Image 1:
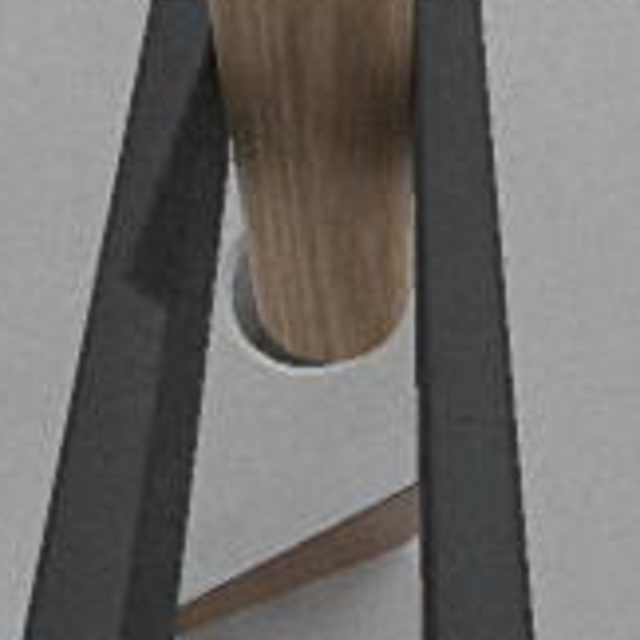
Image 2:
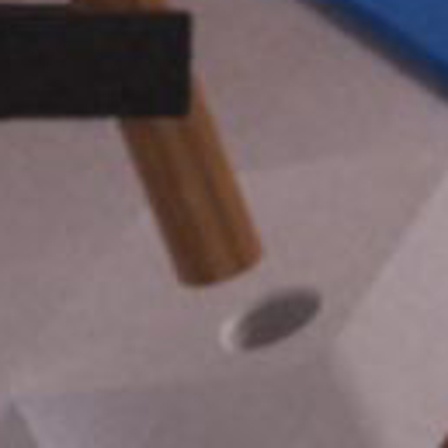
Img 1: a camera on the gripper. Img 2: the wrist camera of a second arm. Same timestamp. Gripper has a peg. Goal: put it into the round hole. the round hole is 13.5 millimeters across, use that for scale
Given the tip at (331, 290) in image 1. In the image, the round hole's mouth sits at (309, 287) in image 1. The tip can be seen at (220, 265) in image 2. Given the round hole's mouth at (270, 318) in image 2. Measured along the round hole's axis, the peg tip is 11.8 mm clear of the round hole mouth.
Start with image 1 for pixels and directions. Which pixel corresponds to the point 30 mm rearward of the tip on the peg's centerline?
(318, 98)
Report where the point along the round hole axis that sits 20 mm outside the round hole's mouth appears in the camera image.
(299, 203)
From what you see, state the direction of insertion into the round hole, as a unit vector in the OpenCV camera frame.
[0.00, 0.44, 0.90]
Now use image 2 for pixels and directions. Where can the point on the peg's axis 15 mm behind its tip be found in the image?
(182, 166)
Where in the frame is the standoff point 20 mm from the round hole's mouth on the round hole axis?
(209, 196)
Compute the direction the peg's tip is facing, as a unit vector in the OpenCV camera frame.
[0.37, 0.91, 0.21]
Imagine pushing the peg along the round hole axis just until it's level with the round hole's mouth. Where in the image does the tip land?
(256, 337)
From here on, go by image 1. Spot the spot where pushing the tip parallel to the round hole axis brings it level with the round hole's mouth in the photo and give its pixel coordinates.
(335, 335)
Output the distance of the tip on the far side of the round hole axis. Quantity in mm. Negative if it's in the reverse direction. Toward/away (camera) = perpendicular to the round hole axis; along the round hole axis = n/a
-4.4
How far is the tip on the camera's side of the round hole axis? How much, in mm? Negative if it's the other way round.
4.4
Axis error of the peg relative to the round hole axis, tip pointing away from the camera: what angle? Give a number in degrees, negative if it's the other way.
-6
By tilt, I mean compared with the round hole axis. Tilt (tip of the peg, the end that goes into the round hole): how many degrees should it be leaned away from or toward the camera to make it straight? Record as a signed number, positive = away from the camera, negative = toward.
6°
